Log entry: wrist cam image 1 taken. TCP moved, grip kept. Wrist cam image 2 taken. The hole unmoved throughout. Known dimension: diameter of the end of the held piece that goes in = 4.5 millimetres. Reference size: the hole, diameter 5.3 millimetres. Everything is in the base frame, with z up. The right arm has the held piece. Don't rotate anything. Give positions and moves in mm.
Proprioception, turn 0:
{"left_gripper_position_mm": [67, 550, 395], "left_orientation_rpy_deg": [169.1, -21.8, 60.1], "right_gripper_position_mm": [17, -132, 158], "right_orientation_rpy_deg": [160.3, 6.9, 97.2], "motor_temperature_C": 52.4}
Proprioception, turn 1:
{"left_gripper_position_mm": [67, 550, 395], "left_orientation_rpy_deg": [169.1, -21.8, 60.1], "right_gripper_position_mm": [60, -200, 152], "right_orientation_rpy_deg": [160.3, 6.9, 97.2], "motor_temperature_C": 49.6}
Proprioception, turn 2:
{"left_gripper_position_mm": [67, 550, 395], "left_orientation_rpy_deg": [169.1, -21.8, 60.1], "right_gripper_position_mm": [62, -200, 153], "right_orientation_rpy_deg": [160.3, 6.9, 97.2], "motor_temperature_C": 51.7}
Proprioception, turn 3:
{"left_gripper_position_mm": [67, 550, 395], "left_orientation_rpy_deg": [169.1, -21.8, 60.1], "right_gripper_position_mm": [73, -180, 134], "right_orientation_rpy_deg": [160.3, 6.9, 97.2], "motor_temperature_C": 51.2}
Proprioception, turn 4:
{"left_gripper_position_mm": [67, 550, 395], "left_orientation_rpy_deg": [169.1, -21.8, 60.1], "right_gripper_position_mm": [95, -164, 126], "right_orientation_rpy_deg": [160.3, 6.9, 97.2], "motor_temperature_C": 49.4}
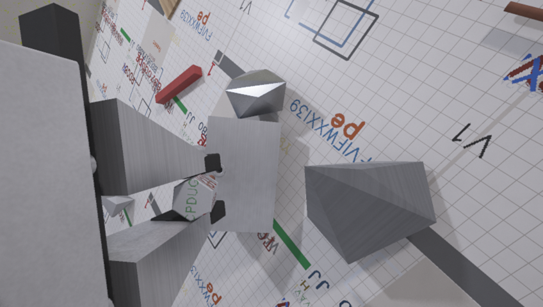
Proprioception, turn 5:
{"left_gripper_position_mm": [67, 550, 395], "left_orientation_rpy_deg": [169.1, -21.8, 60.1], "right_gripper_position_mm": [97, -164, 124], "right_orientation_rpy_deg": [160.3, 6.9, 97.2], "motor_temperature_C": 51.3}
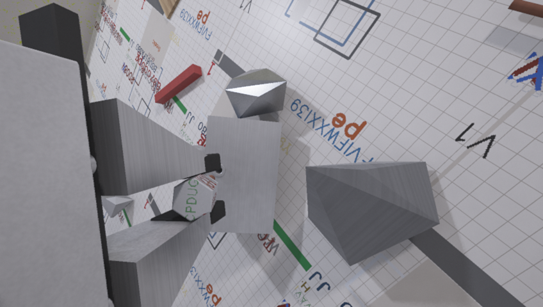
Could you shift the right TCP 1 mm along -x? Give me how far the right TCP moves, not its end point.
[-1, 0, 0]
